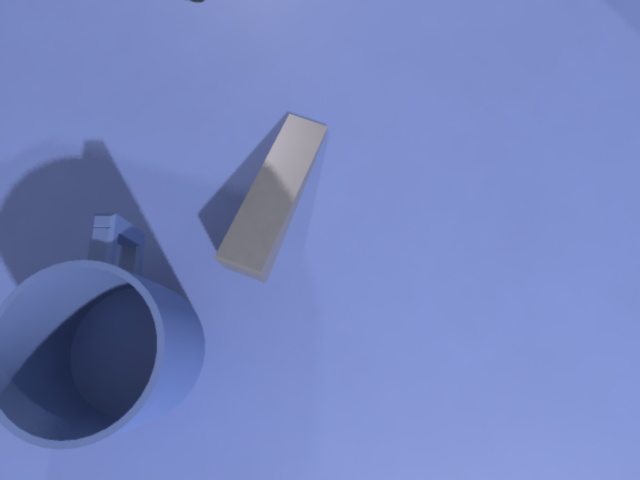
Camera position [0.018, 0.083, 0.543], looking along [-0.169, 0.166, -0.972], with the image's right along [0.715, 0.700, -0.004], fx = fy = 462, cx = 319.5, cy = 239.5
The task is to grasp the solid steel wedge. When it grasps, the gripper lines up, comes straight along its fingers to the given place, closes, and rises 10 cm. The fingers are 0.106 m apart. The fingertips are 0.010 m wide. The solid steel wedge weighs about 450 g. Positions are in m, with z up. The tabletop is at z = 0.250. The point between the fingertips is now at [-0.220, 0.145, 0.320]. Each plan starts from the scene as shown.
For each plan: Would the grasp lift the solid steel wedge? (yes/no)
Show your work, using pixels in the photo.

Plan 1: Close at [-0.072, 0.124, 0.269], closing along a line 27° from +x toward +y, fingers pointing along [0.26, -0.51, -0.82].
Open fingertips: [184, 176] and [345, 224]
Their height above the table: 0.019 m
Way in: clear.
The fingers overlap it by 0.004 m from their tips.
Width at the pads: 0.028 m
Once gripped, the pads press on it head-on.
Weight: about 450 g
Center of mass: [267, 212]
The pads can hold that.
Answer: yes

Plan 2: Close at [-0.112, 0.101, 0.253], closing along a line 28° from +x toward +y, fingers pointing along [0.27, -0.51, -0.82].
Open fingertips: [125, 170] and [276, 212]
Their height above the table: 0.003 m
Way in: a finger hits the solid steel wedge at [282, 182].
Answer: no

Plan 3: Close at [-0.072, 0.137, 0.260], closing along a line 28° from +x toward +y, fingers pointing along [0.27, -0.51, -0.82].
Open fingertips: [202, 169] and [359, 212]
Their height above the table: 0.010 m
Way in: clear.
The fingers overlap it by 0.010 m from their tips.
Width at the pads: 0.029 m
Once gripped, the pads press on it about 5° from head-on.
Weight: about 450 g
Center of mass: [267, 212]
The pads can hold that.
Answer: yes
